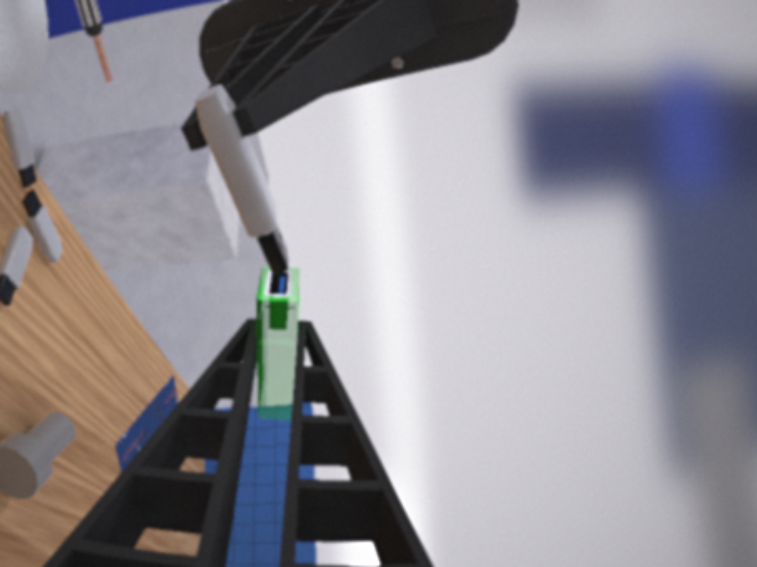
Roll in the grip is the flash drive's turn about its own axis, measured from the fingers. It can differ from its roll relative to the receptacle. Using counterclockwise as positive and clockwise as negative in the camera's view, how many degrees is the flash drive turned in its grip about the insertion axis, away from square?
+22°
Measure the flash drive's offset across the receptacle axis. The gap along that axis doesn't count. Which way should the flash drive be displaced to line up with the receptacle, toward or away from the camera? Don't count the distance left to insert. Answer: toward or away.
away
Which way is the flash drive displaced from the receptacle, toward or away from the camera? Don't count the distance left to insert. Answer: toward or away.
toward
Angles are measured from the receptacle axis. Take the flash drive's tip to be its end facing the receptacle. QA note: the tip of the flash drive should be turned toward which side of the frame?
Left
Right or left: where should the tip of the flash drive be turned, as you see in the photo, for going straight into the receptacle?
left
